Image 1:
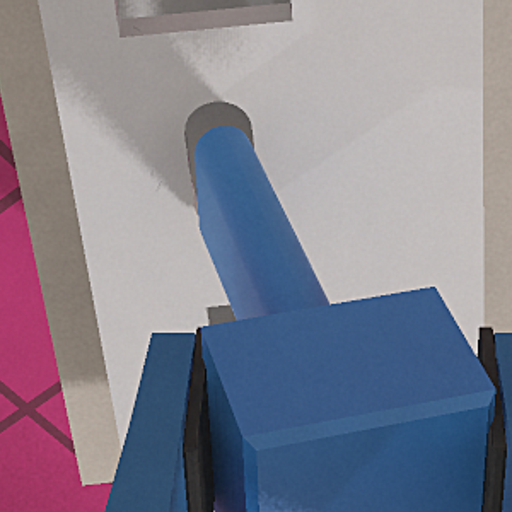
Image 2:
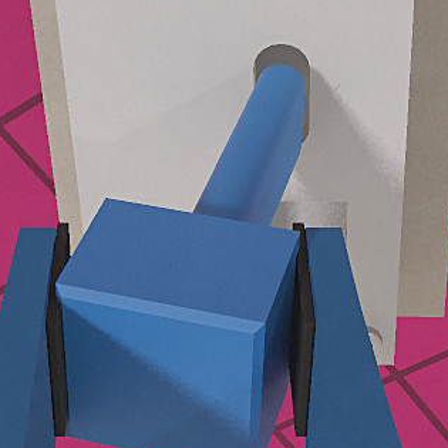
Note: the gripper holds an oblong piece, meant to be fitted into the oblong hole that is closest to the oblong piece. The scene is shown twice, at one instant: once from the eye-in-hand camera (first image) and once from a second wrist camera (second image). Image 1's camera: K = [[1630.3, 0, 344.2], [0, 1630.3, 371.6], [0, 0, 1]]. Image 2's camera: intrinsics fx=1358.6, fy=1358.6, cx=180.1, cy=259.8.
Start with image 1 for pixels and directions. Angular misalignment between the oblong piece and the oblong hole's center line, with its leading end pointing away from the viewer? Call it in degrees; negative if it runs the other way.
0
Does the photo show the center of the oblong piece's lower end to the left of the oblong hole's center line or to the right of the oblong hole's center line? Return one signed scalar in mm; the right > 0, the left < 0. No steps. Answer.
0.0
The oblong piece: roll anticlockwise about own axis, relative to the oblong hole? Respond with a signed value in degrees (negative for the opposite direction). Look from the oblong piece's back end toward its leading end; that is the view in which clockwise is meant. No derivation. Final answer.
-3
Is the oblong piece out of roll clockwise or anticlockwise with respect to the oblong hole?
clockwise
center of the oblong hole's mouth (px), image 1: (222, 167)
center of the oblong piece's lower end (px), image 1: (224, 187)
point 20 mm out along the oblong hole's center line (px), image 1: (230, 256)
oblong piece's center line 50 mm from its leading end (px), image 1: (339, 441)
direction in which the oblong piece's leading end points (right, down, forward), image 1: [-0.28, -0.59, 0.75]
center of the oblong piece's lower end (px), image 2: (280, 115)
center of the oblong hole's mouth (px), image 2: (281, 98)
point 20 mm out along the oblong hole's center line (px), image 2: (275, 173)
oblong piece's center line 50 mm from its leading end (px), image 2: (185, 326)
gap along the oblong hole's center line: 4.8 mm
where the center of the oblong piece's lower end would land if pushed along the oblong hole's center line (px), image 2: (281, 98)
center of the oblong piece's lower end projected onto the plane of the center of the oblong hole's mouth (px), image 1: (222, 167)
